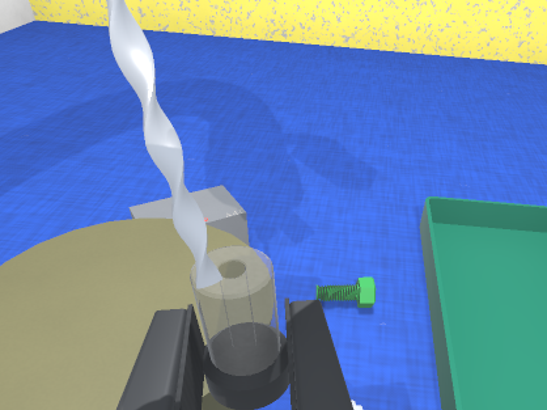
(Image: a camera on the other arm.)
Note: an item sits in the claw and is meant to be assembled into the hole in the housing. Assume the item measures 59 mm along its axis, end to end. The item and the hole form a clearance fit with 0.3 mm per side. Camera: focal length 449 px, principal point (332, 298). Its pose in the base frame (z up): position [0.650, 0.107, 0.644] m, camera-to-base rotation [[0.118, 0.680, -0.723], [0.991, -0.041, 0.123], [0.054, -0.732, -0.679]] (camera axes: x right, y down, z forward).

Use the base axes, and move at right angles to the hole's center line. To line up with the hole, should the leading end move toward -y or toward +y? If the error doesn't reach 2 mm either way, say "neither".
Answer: neither
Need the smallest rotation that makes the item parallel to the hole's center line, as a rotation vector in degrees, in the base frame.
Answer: [-8, 13, 1]
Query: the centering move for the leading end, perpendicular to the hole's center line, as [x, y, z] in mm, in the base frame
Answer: [-8.6, 1.3, 0.1]
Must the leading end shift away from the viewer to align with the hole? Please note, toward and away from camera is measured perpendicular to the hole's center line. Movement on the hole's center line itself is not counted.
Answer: Yes
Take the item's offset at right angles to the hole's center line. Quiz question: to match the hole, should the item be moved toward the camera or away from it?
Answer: Away from it
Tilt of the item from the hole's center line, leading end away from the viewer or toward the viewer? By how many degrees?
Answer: Toward, 14°
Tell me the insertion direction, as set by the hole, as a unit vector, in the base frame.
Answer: [-0.01, 0.04, -1.00]
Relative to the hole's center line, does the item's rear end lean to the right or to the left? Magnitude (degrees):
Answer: Left, 6°
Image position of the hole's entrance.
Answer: (231, 268)
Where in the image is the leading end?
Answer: (209, 283)
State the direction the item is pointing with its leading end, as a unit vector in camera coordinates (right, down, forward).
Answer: [0.15, 0.85, 0.51]
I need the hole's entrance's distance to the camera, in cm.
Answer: 6.0 cm
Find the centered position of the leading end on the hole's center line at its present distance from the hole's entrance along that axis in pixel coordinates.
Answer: (226, 236)
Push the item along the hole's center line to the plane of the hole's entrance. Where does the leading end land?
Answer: (217, 316)
